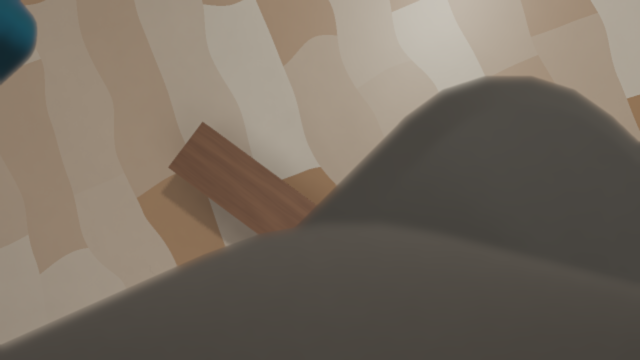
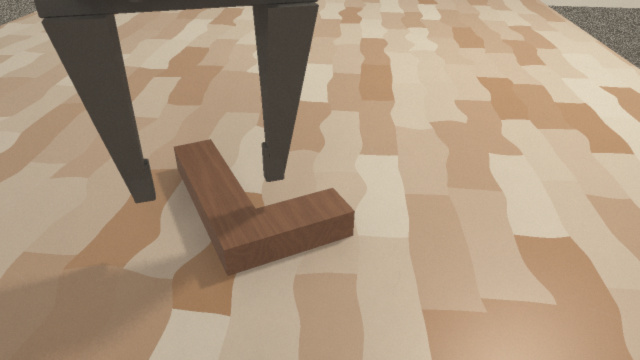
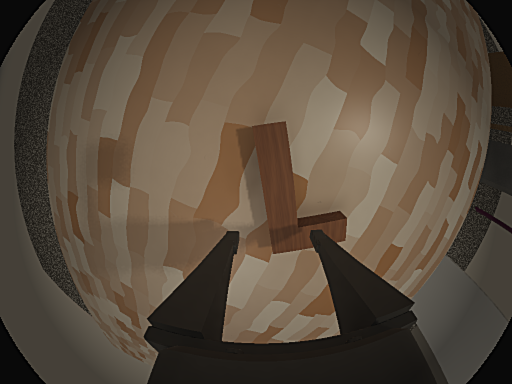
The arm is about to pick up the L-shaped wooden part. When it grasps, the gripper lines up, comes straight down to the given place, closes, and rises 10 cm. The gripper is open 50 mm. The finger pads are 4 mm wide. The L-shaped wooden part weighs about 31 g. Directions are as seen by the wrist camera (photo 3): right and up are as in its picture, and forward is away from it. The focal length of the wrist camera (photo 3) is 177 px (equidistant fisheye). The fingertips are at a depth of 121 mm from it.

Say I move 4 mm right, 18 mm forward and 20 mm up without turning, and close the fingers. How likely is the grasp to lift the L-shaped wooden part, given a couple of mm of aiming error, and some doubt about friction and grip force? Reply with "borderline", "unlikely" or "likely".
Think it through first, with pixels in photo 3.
Open fingertips: (247, 204) and (309, 204)
Their height above the table: 7 mm
Way in: clear.
The fingers overlap it by 9 mm from their tips.
Width at the pads: 23 mm
Once gripped, the pads press on it about 10° from head-on.
Weight: about 31 g
Center of mass: (292, 204), 10 mm horizontally from the middle of where it's gripped
The pads can hold that.
Answer: likely

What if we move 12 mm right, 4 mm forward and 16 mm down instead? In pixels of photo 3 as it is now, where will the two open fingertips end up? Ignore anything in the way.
(257, 254) and (322, 252)

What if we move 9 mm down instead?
(239, 247) and (309, 246)

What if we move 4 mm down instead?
(239, 240) and (309, 239)

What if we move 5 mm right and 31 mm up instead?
(246, 190) and (317, 190)

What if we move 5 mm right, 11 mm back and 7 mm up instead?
(246, 228) and (322, 226)
